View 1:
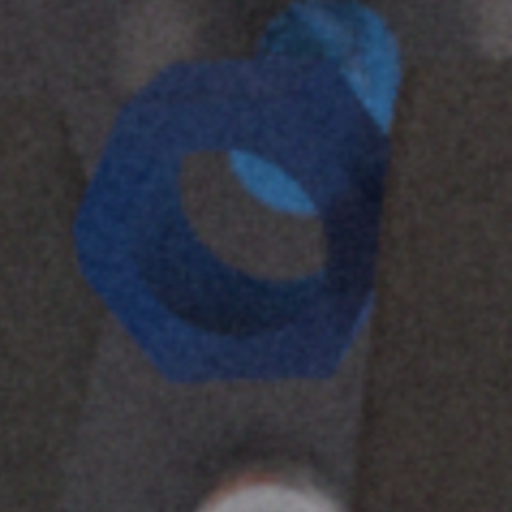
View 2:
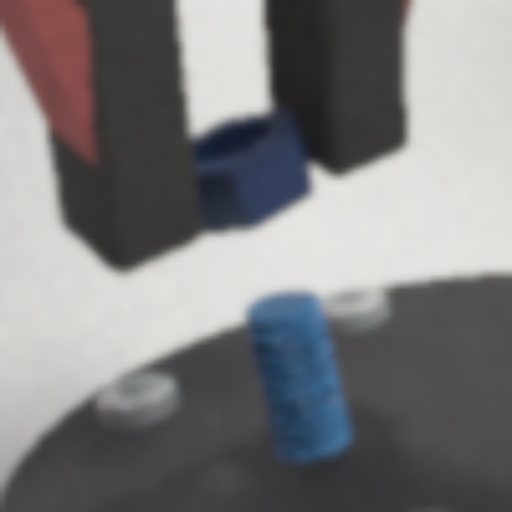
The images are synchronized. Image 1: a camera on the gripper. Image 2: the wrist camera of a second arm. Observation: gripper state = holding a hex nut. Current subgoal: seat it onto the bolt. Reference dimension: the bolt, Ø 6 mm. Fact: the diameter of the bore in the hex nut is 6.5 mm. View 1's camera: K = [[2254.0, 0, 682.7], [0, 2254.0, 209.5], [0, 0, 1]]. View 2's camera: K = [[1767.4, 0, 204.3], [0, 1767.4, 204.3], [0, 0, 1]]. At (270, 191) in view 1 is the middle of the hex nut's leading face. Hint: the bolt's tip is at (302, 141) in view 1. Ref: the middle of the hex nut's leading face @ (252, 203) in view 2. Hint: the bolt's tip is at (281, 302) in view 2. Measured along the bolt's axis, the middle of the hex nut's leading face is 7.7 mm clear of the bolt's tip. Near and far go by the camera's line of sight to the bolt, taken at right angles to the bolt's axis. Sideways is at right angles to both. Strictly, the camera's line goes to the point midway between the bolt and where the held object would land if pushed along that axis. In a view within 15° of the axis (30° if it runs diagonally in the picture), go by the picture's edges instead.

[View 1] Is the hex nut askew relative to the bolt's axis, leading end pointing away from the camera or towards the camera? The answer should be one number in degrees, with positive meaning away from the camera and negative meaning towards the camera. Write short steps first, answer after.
Leading end at (270, 191)
10 mm back along its center line: (180, 302)
If it were straight, that would be at (232, 294)
The difference has a component of 26.3 px away from the camera
At about 30.73 px/mm, that's 26.3 / 30.73 = 0.9 mm
Its rear end leans asin(0.9 / 10) = 5° that way, so its leading end points towards the camera
Answer: -5

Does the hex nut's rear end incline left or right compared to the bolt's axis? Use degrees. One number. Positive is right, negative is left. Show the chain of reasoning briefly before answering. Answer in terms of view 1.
Leading end at (270, 191)
10 mm back along its center line: (180, 302)
If it were straight, that would be at (232, 294)
The difference has a component of 46.2 px left
At about 33.63 px/mm, that's 46.2 / 33.63 = 1.4 mm
Its rear end leans asin(1.4 / 10) = 8° that way, so its leading end points right
Answer: -8

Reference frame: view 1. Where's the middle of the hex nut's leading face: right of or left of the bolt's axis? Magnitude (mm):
Left, 0.4 mm

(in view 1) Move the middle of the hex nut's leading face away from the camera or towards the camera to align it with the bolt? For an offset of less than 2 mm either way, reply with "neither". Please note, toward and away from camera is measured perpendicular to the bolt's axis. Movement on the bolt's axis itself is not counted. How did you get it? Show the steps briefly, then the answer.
View 1: leading end at (270, 191), bolt at (302, 141)
View 2: leading end at (252, 203), bolt at (281, 302)
Let g be the gap along the axis, d the offset away from view 1's camera, and s the offset to the right in view 1
s ≈ -0.4 mm
In view 1 it looks 2.0 mm out along the axis: 0.31 g + 0.95 d + 0.01 s = 2.0
In view 2 it looks 7.4 mm out along the axis: 0.94 g - 0.33 d + 0.01 s = 7.4
Solving: g = 7.7 mm, d = -0.4 mm
Answer: neither
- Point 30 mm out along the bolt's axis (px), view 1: (179, 488)
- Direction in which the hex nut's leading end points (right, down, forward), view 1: [0.10, -0.34, 0.93]
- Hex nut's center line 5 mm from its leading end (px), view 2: (228, 143)
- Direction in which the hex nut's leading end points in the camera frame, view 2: [0.35, 0.87, 0.35]
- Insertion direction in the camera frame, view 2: [0.22, 0.94, 0.27]
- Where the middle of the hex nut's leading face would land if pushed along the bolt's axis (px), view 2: (274, 301)
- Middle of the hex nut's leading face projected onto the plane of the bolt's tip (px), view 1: (294, 127)
